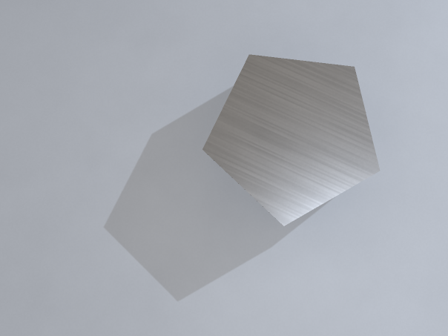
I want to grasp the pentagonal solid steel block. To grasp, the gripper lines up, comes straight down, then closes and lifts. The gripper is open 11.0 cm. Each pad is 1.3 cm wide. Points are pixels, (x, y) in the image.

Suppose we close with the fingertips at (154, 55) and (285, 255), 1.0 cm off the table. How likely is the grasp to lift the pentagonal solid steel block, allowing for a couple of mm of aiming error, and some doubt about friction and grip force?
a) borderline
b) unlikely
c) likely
a
